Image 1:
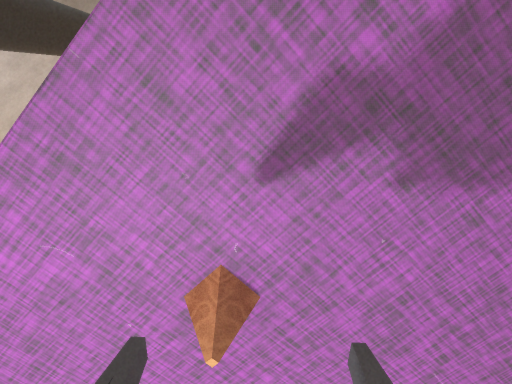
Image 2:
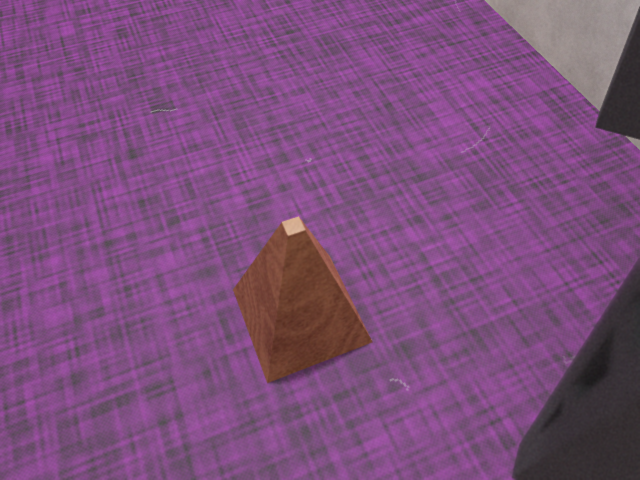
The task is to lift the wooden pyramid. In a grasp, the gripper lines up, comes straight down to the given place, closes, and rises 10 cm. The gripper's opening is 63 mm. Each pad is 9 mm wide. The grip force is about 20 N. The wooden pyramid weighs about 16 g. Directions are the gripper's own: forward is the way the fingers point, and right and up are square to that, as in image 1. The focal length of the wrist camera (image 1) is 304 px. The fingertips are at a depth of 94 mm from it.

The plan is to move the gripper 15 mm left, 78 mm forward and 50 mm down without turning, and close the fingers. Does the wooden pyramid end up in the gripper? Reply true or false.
false

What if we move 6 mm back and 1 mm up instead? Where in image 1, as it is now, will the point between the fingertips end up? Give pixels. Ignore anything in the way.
(247, 363)

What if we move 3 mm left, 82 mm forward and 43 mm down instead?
(245, 288)

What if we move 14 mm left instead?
(202, 349)
